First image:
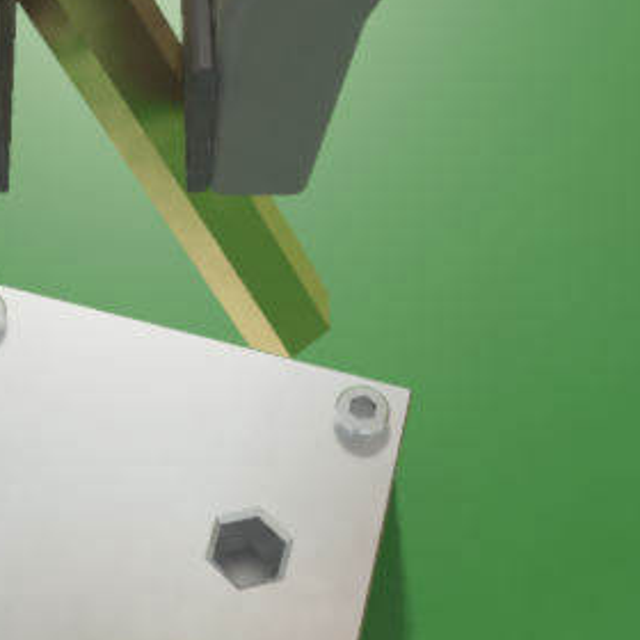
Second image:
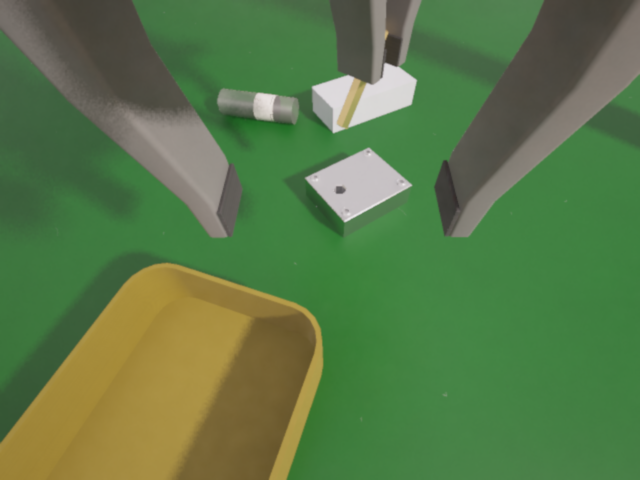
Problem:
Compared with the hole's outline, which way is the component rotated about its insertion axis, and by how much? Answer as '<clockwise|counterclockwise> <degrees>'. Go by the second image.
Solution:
counterclockwise 16
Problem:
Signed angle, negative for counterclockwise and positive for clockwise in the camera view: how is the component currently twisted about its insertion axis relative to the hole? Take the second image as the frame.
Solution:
-16°
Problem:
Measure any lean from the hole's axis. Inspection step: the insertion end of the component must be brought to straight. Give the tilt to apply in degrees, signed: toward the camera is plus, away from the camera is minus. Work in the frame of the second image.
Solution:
-16°
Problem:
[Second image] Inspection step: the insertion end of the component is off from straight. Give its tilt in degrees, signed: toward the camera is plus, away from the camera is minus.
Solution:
16°
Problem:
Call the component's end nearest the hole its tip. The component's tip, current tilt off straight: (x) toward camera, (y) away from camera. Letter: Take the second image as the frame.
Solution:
x
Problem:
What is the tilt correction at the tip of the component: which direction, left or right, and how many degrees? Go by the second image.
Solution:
Right, 20°
